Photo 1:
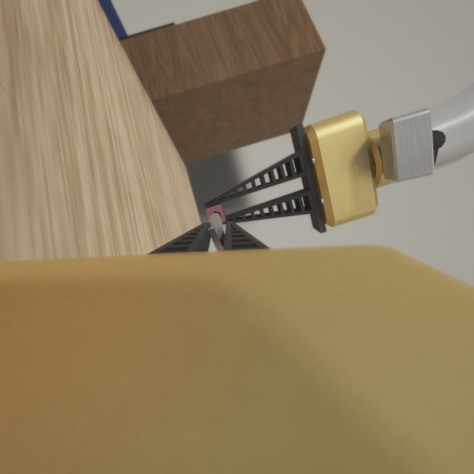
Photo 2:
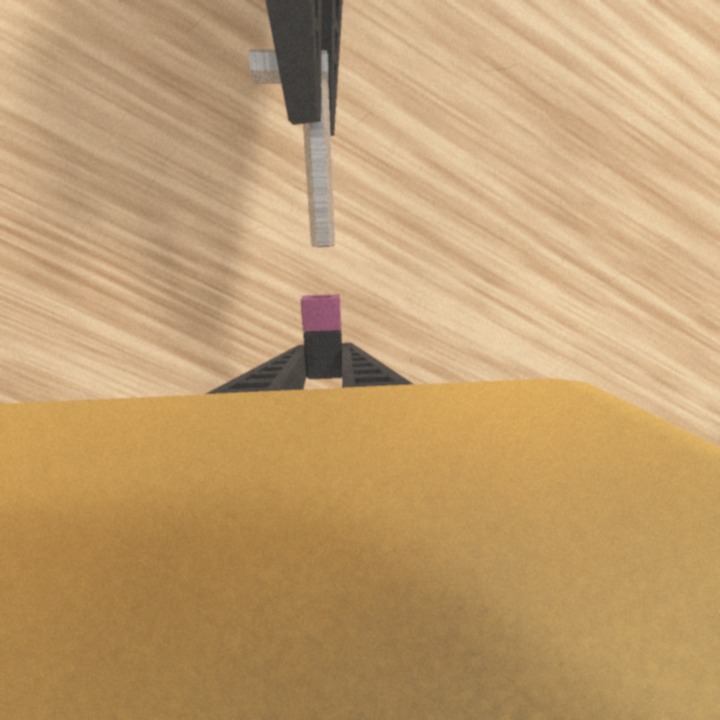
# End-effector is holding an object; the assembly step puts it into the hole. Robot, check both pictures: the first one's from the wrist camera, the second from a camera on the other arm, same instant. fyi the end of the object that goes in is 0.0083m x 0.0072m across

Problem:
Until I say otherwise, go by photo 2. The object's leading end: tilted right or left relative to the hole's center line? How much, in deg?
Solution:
0.1 deg left
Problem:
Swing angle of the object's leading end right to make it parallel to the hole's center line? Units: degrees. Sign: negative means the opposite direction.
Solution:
0.1
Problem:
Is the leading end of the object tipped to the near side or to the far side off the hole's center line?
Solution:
far side
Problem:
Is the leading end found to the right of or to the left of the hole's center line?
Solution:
right
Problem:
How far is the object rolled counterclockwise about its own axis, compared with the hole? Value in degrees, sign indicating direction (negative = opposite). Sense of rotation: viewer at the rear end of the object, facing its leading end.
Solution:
3.7
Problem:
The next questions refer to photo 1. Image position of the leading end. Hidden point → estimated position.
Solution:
(215, 217)
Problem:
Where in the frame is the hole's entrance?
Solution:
(215, 216)
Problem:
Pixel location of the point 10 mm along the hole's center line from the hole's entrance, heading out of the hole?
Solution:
(215, 218)
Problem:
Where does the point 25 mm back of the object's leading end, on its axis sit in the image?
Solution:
(216, 224)
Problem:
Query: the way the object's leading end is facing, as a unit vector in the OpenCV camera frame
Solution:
[-0.11, -0.25, 0.96]
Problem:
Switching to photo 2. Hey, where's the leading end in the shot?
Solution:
(323, 246)
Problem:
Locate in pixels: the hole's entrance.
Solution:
(320, 296)
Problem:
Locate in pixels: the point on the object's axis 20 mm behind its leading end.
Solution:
(319, 182)
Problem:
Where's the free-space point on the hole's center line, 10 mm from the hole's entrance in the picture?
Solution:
(319, 268)
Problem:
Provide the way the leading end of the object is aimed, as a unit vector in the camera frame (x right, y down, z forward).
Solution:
[0.02, 0.94, 0.35]
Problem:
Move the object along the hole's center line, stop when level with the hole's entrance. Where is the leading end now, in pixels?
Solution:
(326, 296)
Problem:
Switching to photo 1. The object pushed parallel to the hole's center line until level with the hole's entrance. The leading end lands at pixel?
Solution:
(215, 213)
